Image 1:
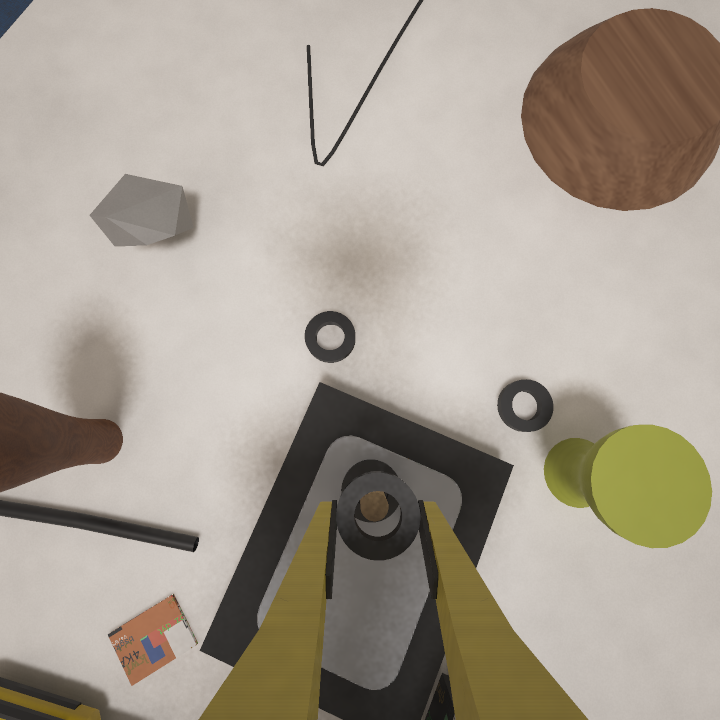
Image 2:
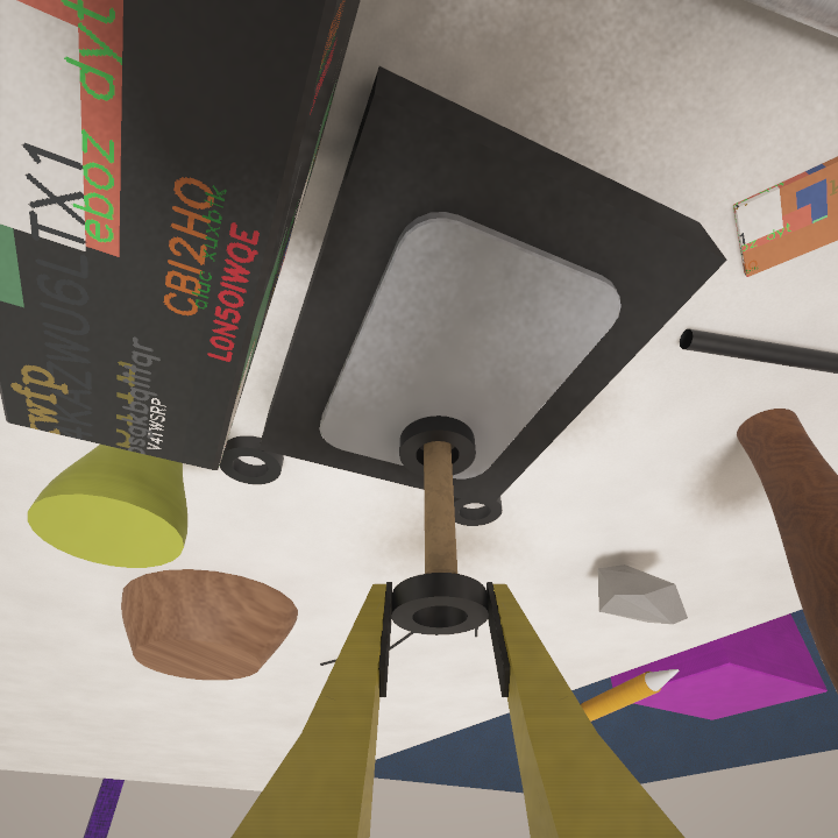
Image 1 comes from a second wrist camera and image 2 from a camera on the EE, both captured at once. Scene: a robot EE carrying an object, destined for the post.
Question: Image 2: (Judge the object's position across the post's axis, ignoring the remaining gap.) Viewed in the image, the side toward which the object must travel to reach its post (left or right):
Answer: Right
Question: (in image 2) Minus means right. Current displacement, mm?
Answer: 1 mm
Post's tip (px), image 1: (374, 506)
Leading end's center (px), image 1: (377, 512)
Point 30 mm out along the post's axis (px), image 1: (378, 525)
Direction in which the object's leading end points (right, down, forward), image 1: [0.01, 0.16, 0.99]
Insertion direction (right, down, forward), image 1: [0.00, 0.16, 0.99]
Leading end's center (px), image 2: (439, 593)
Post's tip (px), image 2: (441, 575)
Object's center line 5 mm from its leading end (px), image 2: (439, 612)
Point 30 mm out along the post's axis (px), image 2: (445, 698)
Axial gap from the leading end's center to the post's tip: 5 mm
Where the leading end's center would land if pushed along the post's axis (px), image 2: (438, 574)
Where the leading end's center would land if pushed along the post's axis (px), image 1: (376, 509)
